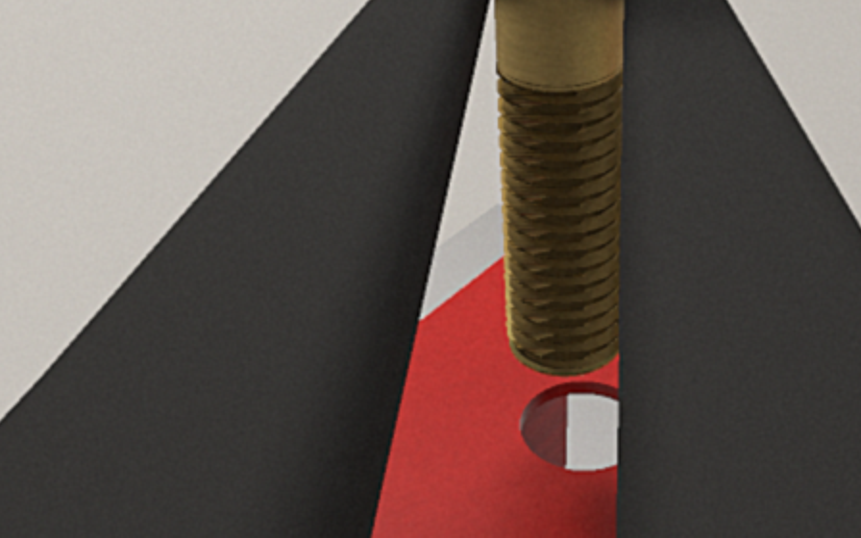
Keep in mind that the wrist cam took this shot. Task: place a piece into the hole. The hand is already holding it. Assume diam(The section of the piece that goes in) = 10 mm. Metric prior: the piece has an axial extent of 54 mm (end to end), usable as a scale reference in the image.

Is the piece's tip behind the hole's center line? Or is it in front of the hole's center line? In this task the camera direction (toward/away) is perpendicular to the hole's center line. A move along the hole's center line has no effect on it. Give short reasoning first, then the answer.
Tip at (567, 340), hole at (583, 423)
Gap along the axis ≈ 11.5 mm
Pushed straight in, it lands at (564, 448)
Its miss has a component of 25.4 px toward the viewer
Scale that way ≈ 8.13 px/mm
Offset = 25.4 / 8.13 = 3.1 mm
Final answer: in front

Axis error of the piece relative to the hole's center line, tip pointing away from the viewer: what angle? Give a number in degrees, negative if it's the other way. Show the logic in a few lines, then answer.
Tip at (567, 340)
20 mm back along its center line: (562, 131)
If it were straight, that would be at (572, 131)
The difference has a component of 0.6 px away from the viewer
At about 6.59 px/mm, that's 0.6 / 6.59 = 0.1 mm
Its rear end leans asin(0.1 / 20) = 0° that way
Final answer: 0

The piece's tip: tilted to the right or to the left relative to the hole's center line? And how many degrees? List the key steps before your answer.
Tip at (567, 340)
20 mm back along its center line: (562, 131)
If it were straight, that would be at (572, 131)
The difference has a component of 9.9 px to the left
At about 12.93 px/mm, that's 9.9 / 12.93 = 0.8 mm
Its rear end leans asin(0.8 / 20) = 2° that way, so its tip points to the right
Final answer: 2° right
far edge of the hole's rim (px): (584, 380)
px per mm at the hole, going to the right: 11.3
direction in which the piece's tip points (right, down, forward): [0.00, 0.92, 0.39]
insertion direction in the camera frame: [-0.04, 0.92, 0.40]
